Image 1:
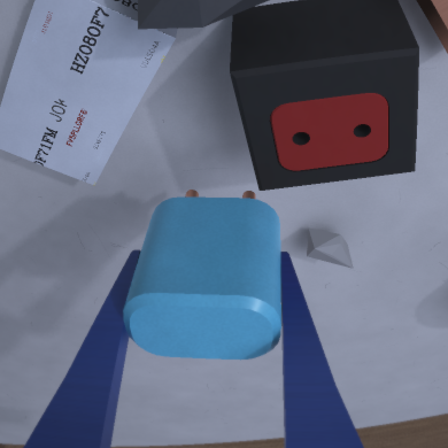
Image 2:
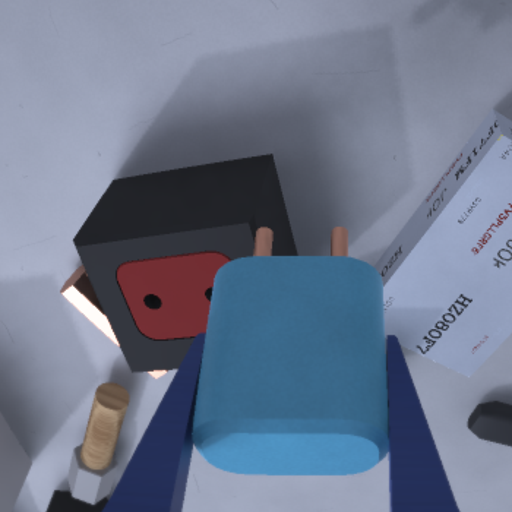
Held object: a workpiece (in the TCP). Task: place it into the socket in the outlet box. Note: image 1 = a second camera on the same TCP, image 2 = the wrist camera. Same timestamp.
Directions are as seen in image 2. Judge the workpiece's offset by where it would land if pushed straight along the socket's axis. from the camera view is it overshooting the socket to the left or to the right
to the right
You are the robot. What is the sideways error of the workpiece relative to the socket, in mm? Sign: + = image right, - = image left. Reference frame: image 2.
+25.4 mm
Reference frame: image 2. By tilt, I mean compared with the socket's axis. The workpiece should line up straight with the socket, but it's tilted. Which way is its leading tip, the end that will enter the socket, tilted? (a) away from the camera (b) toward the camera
b
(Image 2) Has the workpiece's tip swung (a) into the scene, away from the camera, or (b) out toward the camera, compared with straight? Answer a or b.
b
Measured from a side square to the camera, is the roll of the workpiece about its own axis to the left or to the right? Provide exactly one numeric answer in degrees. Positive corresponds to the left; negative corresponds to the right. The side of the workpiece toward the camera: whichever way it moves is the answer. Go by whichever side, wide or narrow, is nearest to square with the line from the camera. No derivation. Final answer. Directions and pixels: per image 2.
+6
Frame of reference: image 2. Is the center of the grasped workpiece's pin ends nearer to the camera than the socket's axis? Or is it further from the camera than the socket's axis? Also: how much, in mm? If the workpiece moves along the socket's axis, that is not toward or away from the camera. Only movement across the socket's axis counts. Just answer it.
nearer, 34.3 mm
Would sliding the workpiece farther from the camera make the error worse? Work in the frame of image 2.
No
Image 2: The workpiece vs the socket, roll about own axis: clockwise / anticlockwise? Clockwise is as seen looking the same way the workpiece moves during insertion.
clockwise
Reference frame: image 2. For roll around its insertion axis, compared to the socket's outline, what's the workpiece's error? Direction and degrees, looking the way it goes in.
Clockwise 10°
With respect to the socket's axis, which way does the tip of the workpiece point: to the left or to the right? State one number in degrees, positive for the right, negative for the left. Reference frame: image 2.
-7
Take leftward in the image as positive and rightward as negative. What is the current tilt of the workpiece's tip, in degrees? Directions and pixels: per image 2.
7°
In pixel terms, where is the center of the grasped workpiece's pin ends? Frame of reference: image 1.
(220, 194)
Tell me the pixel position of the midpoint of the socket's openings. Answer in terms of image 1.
(331, 134)
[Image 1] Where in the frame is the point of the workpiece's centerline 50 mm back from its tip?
(205, 300)
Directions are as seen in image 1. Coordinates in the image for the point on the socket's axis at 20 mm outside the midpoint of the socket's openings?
(339, 182)
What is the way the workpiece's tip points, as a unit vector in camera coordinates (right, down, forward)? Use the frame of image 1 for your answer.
[0.01, -0.53, 0.85]
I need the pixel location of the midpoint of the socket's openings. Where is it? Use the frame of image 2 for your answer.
(183, 298)
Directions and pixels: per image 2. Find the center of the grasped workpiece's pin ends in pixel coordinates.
(302, 231)
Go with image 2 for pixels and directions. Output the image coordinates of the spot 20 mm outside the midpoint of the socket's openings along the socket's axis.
(166, 345)
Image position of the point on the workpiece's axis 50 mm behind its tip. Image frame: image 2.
(292, 405)
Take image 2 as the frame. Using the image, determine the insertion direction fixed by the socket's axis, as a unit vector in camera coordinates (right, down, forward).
[0.02, -0.54, 0.84]
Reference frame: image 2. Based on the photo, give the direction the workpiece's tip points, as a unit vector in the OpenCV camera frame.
[-0.02, -0.73, 0.69]
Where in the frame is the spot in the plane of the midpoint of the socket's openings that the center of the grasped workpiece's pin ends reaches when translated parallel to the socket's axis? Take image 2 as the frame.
(303, 226)
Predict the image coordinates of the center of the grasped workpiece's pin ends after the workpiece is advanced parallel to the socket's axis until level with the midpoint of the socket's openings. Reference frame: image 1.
(221, 189)
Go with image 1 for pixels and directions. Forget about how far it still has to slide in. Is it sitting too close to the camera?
No
